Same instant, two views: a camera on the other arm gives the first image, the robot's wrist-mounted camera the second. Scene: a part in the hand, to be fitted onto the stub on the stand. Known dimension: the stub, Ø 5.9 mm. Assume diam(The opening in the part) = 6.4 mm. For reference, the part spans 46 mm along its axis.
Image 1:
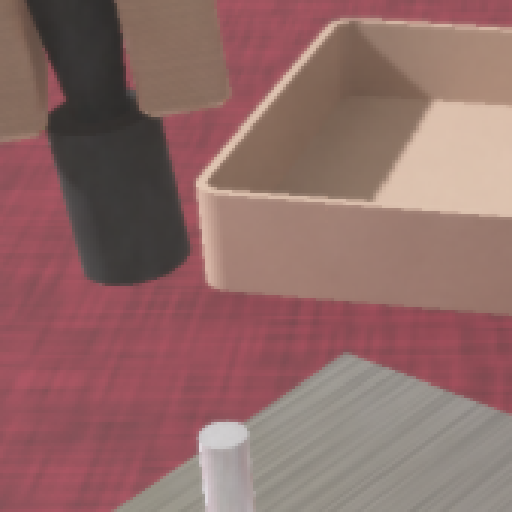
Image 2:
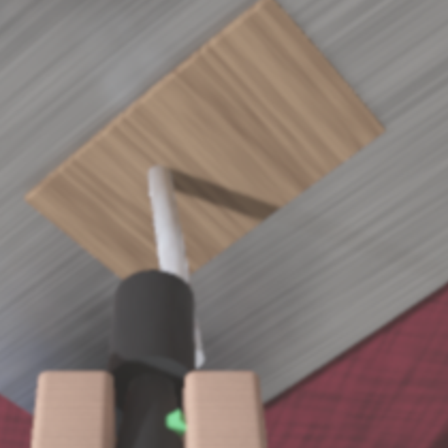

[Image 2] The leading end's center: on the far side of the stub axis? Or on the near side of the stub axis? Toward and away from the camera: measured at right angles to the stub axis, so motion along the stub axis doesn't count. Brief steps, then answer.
Image 2: leading end at (154,300), stub at (188,359)
Image 1: leading end at (137,260), stub at (223,434)
Let g be the gap along the axis, d the offset away from image 2's camera, and s the offset to the right in image 2
s ≈ -4.7 mm
In image 2 it looks -10.9 mm out along the axis: 0.69 g + 0.72 d + 0.01 s = -10.9
In image 1 it looks 23.9 mm out along the axis: 0.83 g - 0.55 d + 0.08 s = 23.9
Solving: g = 11.8 mm, d = -26.4 mm
Final answer: near side

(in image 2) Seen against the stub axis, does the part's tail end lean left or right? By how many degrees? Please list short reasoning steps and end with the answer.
Leading end at (154,300)
30 mm back along its center line: (150,431)
If it were straight, that would be at (170,431)
The difference has a component of 20.0 px left
At about 6.84 px/mm, that's 20.0 / 6.84 = 2.9 mm
Its tail end leans asin(2.9 / 30) = 6° that way, so its leading end points right
Final answer: left, 6°
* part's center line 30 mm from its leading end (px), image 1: (85,46)
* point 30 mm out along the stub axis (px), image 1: (199,213)
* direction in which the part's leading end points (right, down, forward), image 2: [0.02, -0.66, 0.75]
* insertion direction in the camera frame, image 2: [-0.08, -0.65, 0.75]
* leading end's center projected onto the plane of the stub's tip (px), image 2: (149,258)
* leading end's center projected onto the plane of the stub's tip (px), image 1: (147,337)
